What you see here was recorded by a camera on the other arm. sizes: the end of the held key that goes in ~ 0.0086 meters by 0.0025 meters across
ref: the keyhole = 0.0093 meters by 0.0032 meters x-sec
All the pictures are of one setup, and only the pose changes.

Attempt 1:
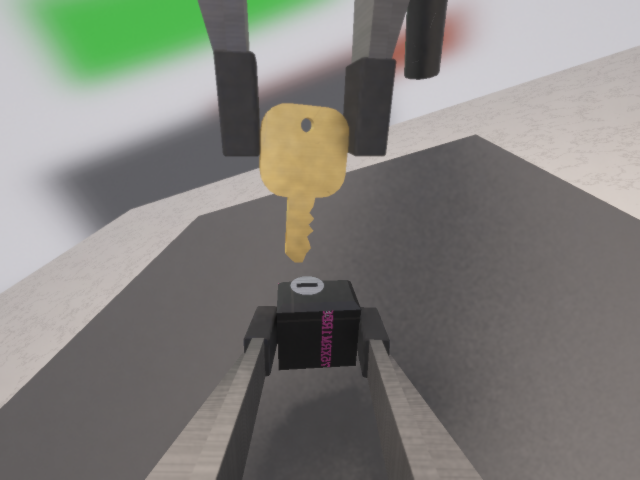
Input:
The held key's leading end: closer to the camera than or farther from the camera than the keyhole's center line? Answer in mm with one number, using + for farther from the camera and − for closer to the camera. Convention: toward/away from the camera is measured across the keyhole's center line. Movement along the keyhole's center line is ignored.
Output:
-24

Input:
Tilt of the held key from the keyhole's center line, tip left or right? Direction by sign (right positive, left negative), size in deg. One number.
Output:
-3

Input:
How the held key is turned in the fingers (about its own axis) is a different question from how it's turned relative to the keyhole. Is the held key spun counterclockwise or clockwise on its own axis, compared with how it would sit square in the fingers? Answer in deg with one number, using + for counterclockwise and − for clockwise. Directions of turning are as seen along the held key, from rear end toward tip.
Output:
6

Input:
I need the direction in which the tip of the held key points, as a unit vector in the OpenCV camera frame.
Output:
[-0.07, 0.95, 0.30]

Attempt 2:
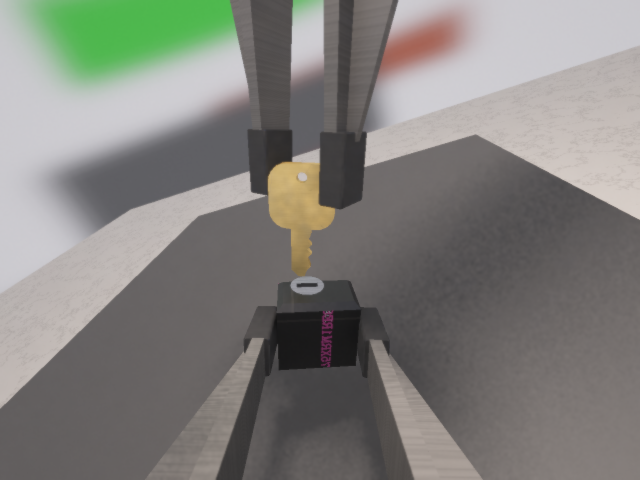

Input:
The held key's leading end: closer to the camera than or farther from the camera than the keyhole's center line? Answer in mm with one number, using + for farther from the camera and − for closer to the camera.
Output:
0

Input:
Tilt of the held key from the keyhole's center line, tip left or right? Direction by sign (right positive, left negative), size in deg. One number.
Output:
0

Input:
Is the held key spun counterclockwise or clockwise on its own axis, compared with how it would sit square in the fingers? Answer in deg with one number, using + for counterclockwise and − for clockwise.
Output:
28

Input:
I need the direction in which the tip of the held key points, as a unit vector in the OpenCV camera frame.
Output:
[-0.02, 0.93, 0.38]

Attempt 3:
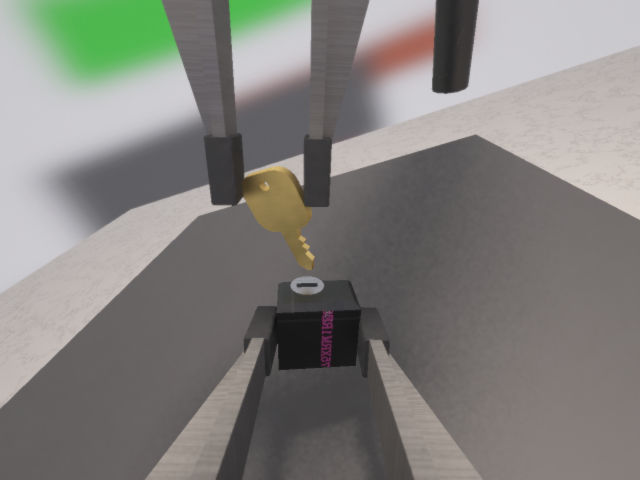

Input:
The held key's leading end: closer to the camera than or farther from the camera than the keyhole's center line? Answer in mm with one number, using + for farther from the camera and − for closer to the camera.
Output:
4

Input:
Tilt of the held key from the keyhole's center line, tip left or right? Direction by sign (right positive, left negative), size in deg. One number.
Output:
24

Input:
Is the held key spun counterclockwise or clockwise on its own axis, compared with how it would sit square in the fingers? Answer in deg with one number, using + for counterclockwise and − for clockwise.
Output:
-26

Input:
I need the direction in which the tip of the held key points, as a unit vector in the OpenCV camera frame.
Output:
[0.39, 0.81, 0.44]

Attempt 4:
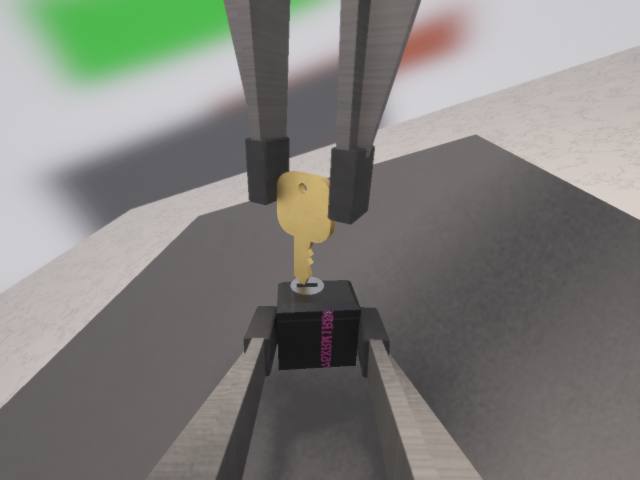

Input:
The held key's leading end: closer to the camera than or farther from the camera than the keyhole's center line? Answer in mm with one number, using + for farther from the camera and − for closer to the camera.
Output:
0

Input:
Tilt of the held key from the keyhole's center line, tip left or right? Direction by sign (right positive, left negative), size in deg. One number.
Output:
-1

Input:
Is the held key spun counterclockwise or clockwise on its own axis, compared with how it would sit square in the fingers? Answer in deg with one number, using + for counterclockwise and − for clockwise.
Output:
-6

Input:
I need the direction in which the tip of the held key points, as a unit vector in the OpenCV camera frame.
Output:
[-0.03, 0.92, 0.40]

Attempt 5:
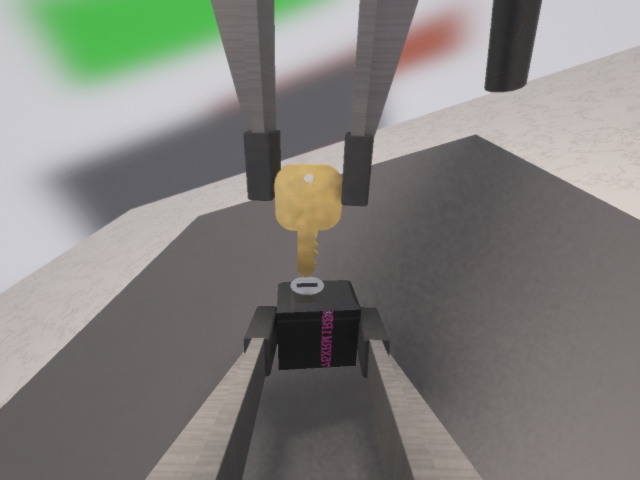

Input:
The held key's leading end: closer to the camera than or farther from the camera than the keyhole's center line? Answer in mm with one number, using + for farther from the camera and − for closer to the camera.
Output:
0

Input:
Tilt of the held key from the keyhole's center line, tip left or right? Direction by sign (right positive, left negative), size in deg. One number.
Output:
0

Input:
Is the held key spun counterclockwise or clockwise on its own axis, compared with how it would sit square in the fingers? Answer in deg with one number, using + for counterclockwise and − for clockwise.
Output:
12

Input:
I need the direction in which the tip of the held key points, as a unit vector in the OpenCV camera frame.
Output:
[-0.02, 0.93, 0.38]

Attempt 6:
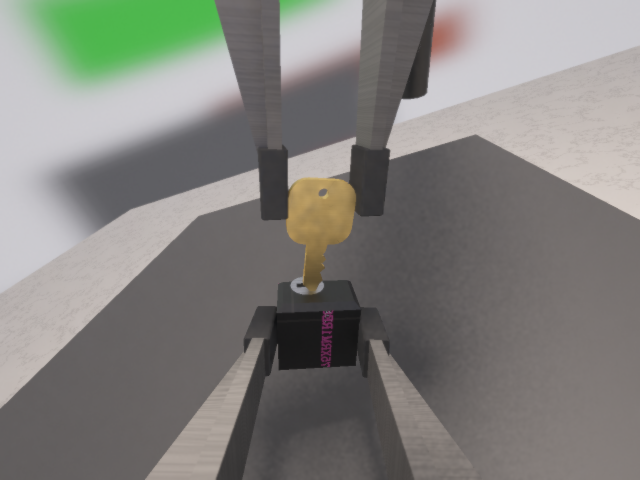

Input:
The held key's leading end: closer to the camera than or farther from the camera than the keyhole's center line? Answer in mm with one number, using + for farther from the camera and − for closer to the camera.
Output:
-3

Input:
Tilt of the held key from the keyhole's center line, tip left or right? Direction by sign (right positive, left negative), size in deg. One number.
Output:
-4

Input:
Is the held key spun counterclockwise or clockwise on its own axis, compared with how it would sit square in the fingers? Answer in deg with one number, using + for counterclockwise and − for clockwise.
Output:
0

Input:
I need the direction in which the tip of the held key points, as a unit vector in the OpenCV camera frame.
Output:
[-0.10, 0.93, 0.37]

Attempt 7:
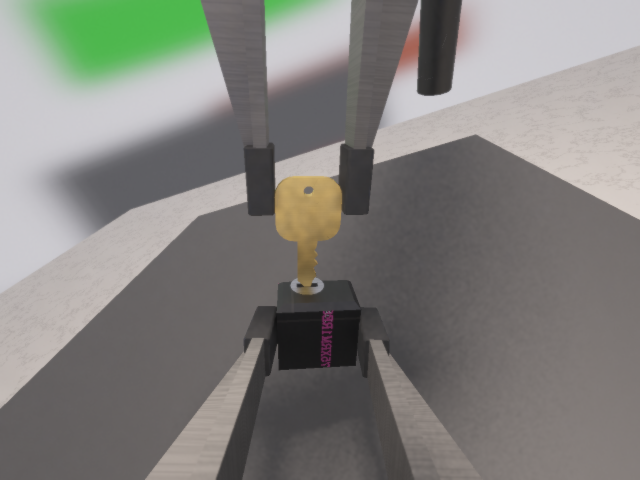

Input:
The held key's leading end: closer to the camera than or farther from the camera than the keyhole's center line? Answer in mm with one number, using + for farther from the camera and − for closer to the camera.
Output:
0

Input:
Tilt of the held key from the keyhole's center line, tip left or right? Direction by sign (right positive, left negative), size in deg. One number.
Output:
0

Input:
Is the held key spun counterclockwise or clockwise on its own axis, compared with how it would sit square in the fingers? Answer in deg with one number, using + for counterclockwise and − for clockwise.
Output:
0

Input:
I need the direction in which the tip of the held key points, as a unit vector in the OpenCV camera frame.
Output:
[-0.02, 0.93, 0.38]

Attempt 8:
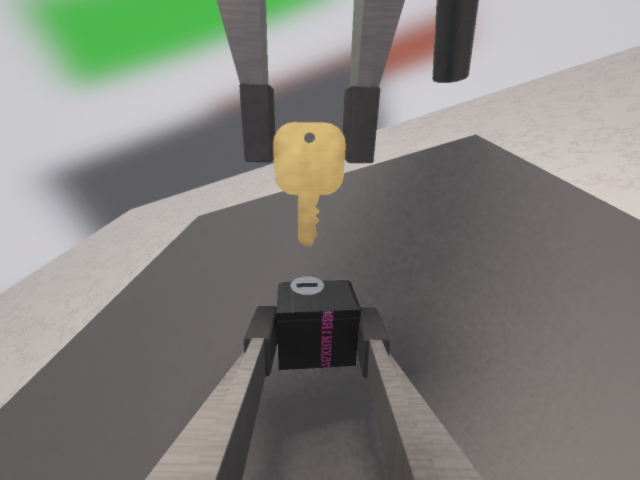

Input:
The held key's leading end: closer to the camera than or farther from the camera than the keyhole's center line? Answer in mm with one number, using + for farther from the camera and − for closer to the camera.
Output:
0

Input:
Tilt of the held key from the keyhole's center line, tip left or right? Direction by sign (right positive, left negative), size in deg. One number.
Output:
0

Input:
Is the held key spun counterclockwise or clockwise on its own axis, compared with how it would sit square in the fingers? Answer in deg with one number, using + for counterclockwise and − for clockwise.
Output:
0

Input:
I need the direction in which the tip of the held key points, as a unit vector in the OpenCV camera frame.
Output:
[-0.02, 0.93, 0.38]
